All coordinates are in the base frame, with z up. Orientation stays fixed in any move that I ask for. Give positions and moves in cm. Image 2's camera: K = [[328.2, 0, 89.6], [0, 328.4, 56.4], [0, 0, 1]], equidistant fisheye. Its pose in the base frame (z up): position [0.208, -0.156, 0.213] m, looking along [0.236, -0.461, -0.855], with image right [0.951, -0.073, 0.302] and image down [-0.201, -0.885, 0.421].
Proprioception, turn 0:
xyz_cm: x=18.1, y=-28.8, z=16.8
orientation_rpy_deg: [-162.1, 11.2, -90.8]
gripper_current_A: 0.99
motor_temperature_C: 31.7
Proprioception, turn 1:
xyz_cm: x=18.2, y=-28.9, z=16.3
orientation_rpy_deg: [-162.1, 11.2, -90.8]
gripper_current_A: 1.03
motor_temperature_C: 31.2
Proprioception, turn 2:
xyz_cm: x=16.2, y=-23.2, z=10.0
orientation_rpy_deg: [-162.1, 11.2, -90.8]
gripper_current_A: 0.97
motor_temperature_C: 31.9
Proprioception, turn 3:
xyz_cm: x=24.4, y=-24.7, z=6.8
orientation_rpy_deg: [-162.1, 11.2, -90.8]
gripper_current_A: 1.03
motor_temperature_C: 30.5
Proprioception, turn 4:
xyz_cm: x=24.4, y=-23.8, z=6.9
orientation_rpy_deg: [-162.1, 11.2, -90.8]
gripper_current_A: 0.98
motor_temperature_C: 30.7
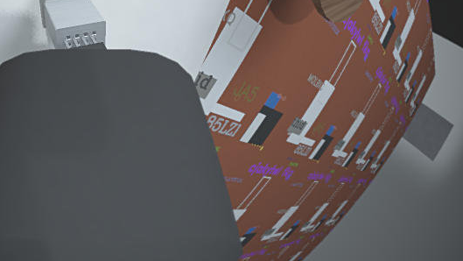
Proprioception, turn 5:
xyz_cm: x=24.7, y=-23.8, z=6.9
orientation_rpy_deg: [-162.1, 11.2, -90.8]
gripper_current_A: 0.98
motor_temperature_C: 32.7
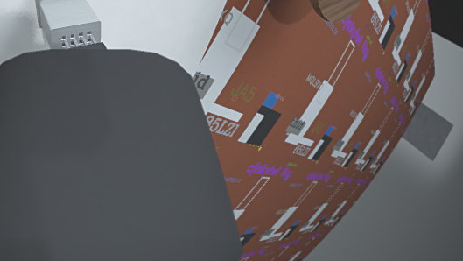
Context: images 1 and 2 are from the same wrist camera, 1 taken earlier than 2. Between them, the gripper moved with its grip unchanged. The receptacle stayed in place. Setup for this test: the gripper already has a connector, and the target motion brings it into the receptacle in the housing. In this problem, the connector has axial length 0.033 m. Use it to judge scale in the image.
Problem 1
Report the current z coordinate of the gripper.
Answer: 6.9 cm

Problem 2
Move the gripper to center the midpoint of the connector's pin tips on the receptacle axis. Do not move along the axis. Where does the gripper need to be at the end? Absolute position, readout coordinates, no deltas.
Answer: x=24.7, y=-23.8, z=6.9

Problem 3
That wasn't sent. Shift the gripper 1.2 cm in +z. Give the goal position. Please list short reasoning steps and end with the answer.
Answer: Now at x=24.7, y=-23.8, z=6.9
Move by x=0.0, y=0.0, z=1.2
x: 24.7 + 0.0 = 24.7
y: -23.8 + 0.0 = -23.8
z: 6.9 + 1.2 = 8.1
=> x=24.7, y=-23.8, z=8.1

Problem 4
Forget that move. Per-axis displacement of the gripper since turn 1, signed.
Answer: x=6.5, y=5.1, z=-9.4

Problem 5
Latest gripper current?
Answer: 0.98 A
